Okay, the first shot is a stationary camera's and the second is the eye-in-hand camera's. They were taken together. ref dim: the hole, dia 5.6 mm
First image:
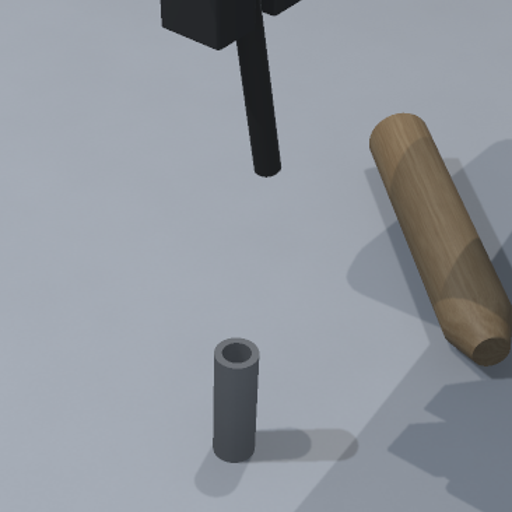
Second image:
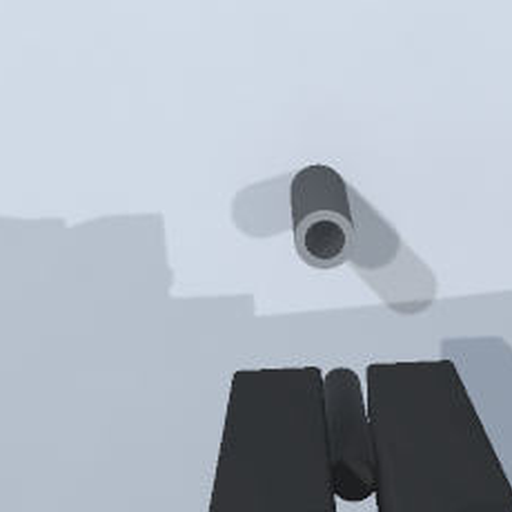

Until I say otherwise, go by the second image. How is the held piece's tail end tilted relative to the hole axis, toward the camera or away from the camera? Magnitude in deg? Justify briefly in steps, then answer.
If it were straight, the held piece would be seen about 21° from end-on
It's seen about 11° from end-on
Its tail end leans 21 - 11 = 10° toward the camera, so its tip points away from the camera
Final answer: 10 deg toward
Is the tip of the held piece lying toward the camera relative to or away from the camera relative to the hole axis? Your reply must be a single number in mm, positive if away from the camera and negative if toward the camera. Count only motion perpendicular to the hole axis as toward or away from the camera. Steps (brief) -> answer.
The second image: tip at (341, 385), hole at (324, 239)
The first image: tip at (268, 172), hole at (236, 352)
Let g be the gap along the axis, d the offset away from the second image's camera, and s the offset to the right in the second image
s ≈ -0.5 mm
In the second image it looks 17.0 mm out along the axis: 0.28 g + 0.96 d = 17.0
In the first image it looks 29.4 mm out along the axis: 0.73 g - 0.35 d + 0.59 s = 29.4
Solving: g = 43.1 mm, d = 5.1 mm
Final answer: 5.1
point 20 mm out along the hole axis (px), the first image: (239, 270)
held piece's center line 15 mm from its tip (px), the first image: (257, 86)
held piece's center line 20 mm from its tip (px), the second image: (346, 420)
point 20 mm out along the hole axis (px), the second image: (331, 283)
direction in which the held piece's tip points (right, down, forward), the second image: [-0.06, -0.17, 0.98]
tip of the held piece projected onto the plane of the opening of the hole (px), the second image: (326, 275)
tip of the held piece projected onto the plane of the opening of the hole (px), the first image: (258, 364)
